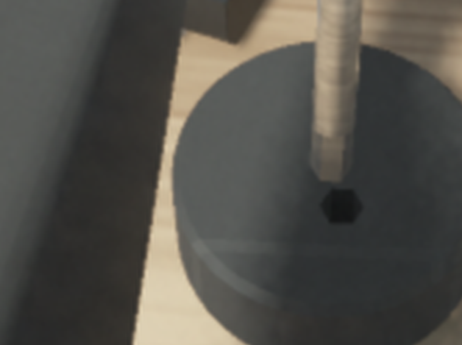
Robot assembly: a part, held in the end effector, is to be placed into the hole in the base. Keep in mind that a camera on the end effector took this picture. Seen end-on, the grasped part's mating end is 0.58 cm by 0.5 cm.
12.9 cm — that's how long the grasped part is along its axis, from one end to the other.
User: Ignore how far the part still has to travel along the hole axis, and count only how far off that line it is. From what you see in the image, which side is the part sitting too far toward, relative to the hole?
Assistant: The left
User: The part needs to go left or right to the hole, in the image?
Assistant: Right
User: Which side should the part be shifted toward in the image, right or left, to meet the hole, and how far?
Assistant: Right, 2 mm
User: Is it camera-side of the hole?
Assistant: Yes.
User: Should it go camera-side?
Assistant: No.
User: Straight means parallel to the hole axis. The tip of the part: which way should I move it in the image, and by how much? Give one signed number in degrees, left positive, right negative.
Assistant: -2°
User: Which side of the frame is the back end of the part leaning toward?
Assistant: Right
